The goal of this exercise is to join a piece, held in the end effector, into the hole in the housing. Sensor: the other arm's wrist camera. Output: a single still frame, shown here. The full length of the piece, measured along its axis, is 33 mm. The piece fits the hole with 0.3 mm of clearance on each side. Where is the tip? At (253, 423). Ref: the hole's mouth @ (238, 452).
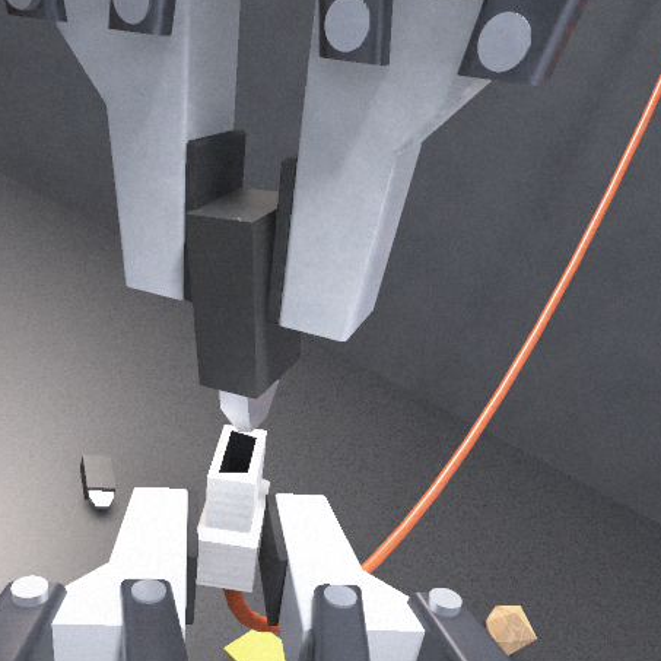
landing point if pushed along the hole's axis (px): (250, 452)
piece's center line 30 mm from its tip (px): (247, 231)
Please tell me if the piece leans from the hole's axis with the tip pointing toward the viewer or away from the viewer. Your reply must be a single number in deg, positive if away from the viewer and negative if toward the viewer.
1
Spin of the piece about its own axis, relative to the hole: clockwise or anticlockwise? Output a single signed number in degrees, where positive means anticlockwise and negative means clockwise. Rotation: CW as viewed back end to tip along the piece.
-21
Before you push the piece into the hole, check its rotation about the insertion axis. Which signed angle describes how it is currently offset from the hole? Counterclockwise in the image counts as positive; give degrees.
-21°
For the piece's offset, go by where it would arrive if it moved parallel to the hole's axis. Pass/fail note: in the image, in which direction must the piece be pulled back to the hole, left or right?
Left
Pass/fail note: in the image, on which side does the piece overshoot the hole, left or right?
Right
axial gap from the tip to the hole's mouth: 6 mm
